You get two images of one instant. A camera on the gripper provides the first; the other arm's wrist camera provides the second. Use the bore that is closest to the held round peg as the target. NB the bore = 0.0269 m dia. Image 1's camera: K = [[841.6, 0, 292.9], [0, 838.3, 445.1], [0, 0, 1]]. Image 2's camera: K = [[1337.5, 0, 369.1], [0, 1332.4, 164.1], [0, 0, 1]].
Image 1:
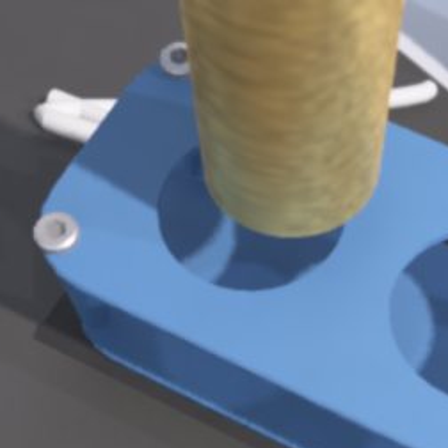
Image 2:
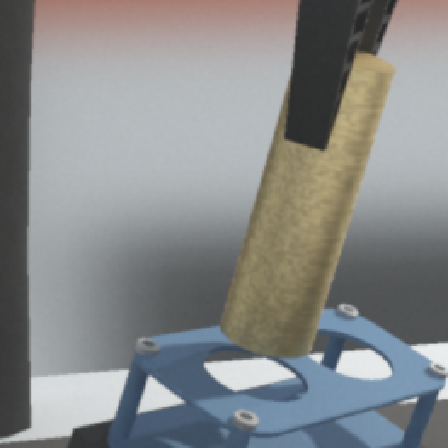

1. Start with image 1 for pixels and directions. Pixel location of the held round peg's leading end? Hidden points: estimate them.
(291, 164)
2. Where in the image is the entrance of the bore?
(251, 207)
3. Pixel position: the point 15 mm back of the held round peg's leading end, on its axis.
(291, 77)
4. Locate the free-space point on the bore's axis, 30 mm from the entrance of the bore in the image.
(238, 42)
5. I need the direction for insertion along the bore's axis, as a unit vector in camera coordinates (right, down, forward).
[0.00, 0.33, 0.94]
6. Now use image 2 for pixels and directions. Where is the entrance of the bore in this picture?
(256, 373)
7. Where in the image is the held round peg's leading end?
(265, 336)
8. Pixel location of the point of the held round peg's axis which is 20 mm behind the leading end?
(287, 263)
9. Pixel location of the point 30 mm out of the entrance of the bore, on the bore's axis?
(293, 265)
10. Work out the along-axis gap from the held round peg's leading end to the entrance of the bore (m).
0.008
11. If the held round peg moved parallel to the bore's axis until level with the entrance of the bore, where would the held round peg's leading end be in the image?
(256, 362)
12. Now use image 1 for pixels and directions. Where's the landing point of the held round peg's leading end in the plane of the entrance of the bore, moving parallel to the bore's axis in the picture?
(291, 198)
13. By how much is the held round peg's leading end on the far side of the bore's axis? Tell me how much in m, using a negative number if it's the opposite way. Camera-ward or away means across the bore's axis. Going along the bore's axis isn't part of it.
0.001
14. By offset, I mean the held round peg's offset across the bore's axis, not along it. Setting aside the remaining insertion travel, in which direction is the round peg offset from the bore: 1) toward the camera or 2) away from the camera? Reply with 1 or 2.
2
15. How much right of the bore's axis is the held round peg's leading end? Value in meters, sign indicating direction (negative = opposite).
0.006
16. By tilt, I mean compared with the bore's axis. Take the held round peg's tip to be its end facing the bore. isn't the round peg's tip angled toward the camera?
yes
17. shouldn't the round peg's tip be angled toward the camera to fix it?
no
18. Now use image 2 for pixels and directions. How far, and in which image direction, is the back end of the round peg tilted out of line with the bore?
3° to the left
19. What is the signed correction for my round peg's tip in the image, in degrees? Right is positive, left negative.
-3°
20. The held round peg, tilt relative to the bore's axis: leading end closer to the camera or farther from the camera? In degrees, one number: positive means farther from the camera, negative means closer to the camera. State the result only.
-1
